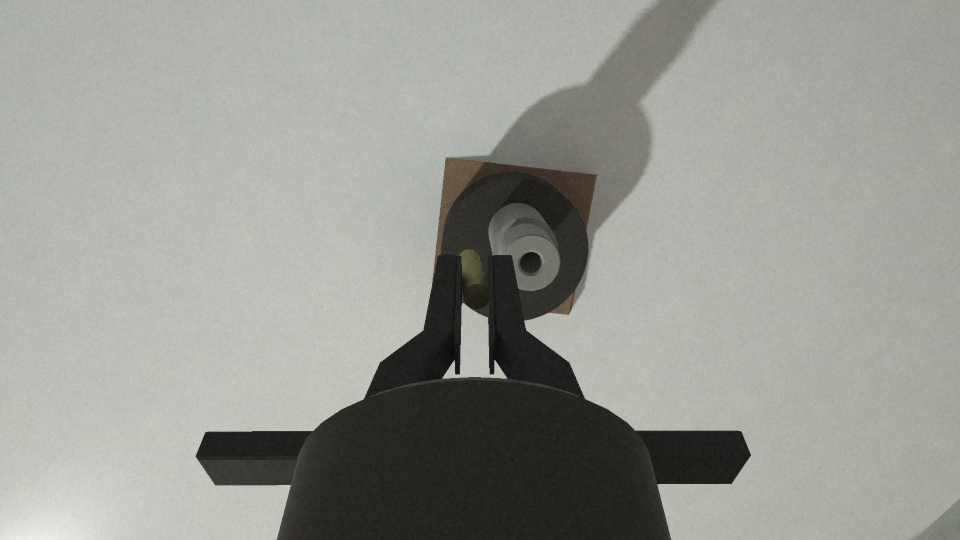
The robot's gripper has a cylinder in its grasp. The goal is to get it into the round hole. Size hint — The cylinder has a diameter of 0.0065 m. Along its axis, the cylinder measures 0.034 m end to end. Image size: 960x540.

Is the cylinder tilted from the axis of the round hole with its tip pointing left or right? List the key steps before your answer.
Tip at (469, 259)
30 mm back along its center line: (475, 291)
If it were straight, that would be at (470, 291)
The difference has a component of 4.7 px right
At about 3.93 px/mm, that's 4.7 / 3.93 = 1.2 mm
Its tail end leans asin(1.2 / 30) = 2° that way, so its tip points left
Answer: left

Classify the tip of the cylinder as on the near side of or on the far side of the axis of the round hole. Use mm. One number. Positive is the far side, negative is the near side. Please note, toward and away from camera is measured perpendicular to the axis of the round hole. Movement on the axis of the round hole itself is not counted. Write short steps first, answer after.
Tip at (469, 259), round hole at (531, 263)
Gap along the axis ≈ 4.5 mm
Pushed straight in, it lands at (468, 255)
Its miss has a component of 23.1 px to the near side
Scale that way ≈ 3.04 px/mm
Offset = 23.1 / 3.04 = 7.6 mm
Answer: -7.6

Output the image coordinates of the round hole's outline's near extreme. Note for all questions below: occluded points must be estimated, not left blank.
(528, 252)

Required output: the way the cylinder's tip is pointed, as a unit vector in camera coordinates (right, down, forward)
[-0.08, -0.29, 0.96]
